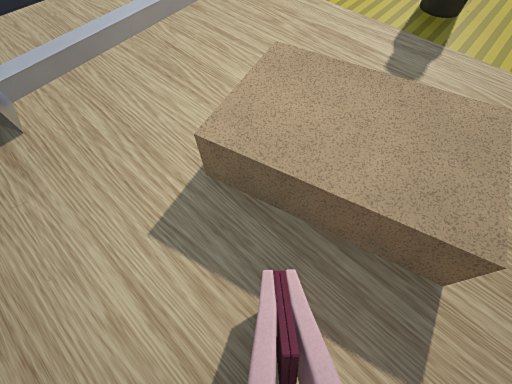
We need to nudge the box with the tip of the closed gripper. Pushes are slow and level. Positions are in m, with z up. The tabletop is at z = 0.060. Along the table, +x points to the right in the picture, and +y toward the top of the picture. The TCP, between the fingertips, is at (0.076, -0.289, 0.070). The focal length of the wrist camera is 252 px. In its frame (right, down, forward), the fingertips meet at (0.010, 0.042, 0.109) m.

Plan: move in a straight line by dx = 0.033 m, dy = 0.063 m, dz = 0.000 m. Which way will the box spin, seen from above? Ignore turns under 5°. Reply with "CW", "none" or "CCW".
none

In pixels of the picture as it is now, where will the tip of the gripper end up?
(332, 169)

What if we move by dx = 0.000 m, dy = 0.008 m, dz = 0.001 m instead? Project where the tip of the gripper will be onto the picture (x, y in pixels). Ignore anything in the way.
(277, 268)

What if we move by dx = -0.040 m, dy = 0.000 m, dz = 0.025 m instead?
(167, 275)

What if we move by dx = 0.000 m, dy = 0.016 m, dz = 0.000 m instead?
(277, 252)
